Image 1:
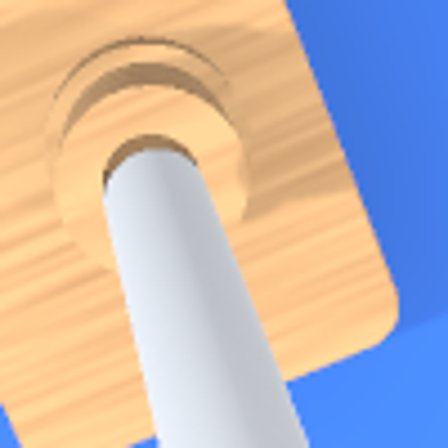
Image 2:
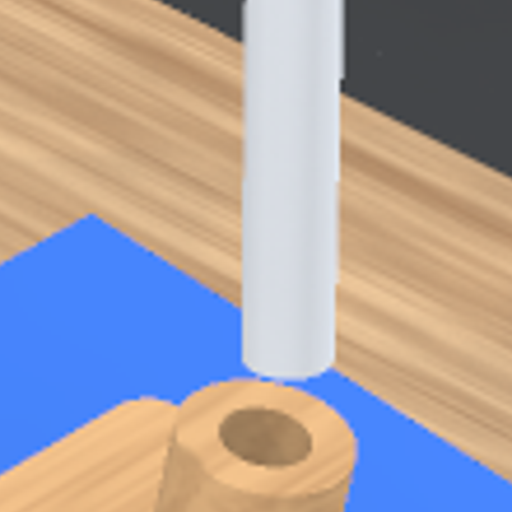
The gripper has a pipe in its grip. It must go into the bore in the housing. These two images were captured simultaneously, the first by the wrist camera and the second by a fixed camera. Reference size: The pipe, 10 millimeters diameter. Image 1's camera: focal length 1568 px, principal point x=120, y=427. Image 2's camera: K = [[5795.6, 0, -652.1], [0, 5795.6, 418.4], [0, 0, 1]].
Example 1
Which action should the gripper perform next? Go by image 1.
Tilt the pipe's back end 5.1 degrees left and 10.5 degrees up in the image, pivoting on its tip. Shift the pipe 0.7 mm down in the image. Then push it straight in.
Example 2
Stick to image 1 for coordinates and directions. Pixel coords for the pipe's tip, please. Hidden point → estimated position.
x=155, y=199
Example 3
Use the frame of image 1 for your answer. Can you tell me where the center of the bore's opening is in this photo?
x=151, y=184
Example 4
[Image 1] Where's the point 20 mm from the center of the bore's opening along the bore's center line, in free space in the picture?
x=157, y=224
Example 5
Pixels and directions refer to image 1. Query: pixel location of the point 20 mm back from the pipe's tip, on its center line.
x=182, y=286
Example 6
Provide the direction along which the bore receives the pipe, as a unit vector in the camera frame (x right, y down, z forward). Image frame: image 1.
[-0.01, -0.33, 0.94]
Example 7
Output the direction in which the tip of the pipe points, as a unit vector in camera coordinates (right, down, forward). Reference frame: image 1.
[-0.10, -0.49, 0.86]
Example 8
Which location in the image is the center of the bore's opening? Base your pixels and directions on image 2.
x=265, y=437
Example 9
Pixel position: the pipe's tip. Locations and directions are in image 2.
x=287, y=356
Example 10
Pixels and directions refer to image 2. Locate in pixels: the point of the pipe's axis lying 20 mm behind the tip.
x=290, y=193
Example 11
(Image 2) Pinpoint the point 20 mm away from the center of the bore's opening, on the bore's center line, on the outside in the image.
x=299, y=292
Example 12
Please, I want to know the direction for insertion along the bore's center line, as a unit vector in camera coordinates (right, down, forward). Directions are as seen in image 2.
[-0.08, 0.77, 0.63]
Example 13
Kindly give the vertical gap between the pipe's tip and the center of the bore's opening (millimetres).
11.9 mm
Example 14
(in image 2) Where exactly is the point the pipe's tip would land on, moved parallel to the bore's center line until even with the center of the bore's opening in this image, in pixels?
x=267, y=441
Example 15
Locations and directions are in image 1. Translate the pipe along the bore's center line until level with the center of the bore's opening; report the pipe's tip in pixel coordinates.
x=152, y=177
